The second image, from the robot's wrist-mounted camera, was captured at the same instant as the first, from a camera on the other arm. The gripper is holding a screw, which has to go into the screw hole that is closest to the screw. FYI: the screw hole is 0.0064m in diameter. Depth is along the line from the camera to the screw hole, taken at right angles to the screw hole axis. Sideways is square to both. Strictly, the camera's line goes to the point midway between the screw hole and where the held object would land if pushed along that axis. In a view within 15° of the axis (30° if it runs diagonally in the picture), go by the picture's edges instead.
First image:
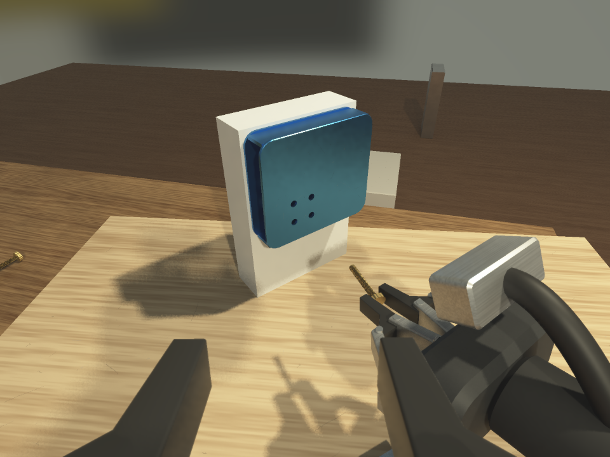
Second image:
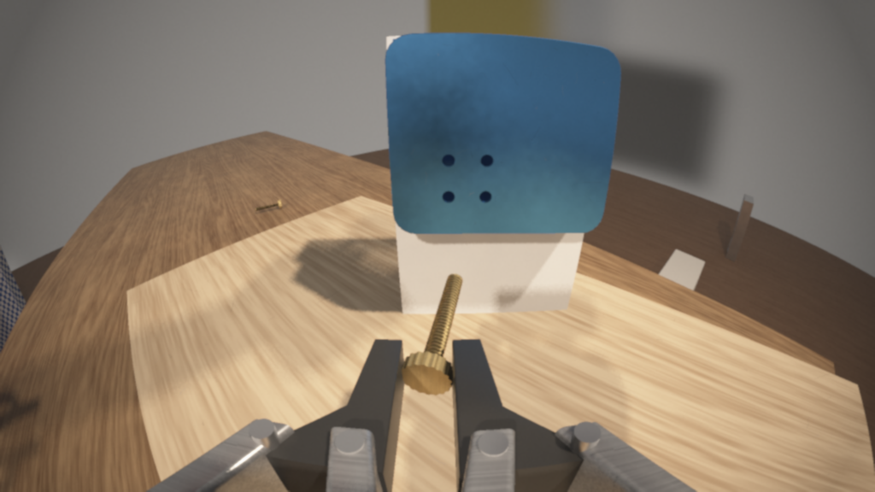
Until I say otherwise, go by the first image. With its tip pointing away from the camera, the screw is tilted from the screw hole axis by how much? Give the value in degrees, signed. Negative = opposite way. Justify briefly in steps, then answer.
Tip at (351, 266)
30 mm back along its center line: (372, 294)
If it were straight, that would be at (380, 289)
The difference has a component of 1.4 px towards the camera
At about 0.68 px/mm, that's 1.4 / 0.68 = 2.1 mm
Its back end leans asin(2.1 / 30) = 4° that way, so its tip points away from the camera
Final answer: 4
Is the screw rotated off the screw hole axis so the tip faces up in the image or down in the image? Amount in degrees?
Up, 12 deg
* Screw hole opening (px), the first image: (294, 222)
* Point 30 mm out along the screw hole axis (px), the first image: (314, 238)
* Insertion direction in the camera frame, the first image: [-0.59, -0.46, 0.66]
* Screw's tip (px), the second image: (455, 279)
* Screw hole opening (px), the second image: (448, 197)
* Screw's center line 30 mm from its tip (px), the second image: (433, 355)
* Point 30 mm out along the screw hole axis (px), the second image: (450, 220)
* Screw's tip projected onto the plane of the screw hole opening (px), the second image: (448, 195)
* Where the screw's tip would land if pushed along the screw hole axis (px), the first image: (294, 221)
